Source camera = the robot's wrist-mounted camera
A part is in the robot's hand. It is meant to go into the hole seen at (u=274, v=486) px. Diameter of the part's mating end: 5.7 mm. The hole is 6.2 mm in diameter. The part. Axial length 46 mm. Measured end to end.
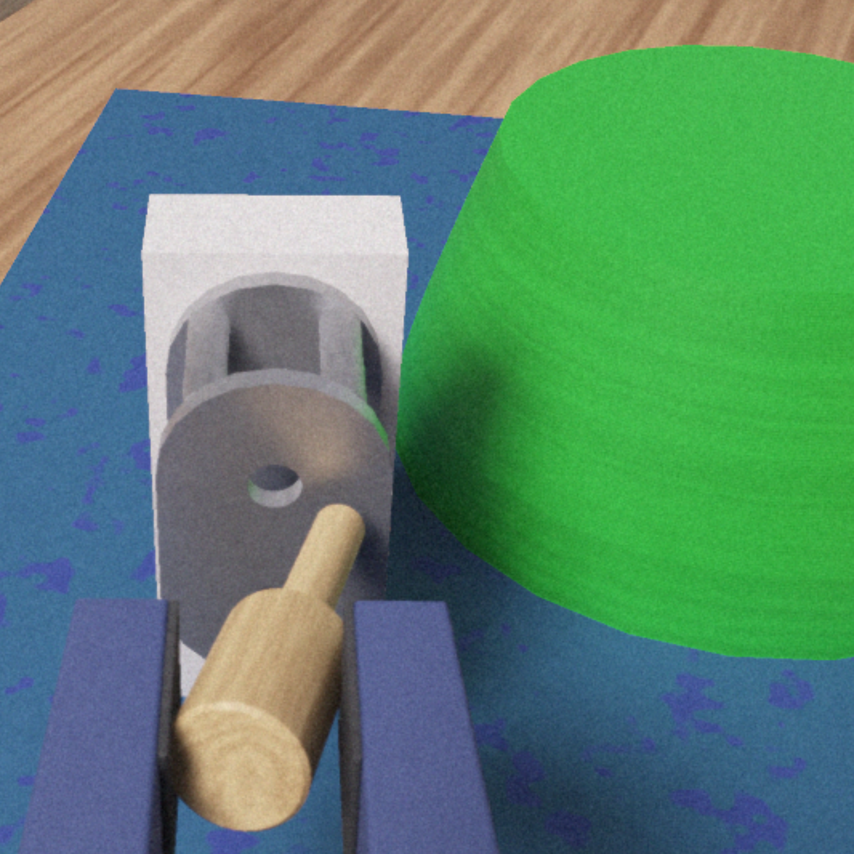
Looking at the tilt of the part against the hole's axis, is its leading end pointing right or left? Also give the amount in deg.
13 degrees right
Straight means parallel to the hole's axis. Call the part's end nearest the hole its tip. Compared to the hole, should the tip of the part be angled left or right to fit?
Left.
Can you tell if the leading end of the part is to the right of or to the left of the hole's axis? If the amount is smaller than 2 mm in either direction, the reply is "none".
right
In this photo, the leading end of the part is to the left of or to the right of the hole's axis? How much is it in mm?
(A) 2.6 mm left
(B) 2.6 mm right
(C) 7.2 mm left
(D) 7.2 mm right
D
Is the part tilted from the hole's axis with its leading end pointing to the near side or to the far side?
far side
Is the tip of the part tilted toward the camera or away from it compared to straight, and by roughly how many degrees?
Away from the camera, 14°
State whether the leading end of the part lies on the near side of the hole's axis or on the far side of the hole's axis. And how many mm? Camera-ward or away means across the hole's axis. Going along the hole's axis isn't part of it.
3.1 mm to the far side
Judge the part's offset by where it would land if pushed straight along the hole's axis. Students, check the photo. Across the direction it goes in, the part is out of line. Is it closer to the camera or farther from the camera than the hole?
Farther
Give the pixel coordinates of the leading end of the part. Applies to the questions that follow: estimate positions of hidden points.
(339, 527)
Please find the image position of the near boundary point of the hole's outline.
(273, 464)
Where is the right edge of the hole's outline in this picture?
(301, 485)
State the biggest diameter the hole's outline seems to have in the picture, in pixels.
55
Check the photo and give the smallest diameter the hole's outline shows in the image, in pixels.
43
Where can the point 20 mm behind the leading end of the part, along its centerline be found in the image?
(301, 616)
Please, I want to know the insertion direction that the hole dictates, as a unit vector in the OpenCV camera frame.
[0.01, -0.56, 0.83]
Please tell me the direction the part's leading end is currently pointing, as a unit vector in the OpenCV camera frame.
[0.25, -0.34, 0.91]
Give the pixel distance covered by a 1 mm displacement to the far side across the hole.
6.9
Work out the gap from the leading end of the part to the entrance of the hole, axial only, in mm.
3.7
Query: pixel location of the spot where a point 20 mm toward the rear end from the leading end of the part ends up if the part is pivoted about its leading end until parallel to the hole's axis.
(347, 657)
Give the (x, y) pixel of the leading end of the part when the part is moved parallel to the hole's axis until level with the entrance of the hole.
(338, 505)
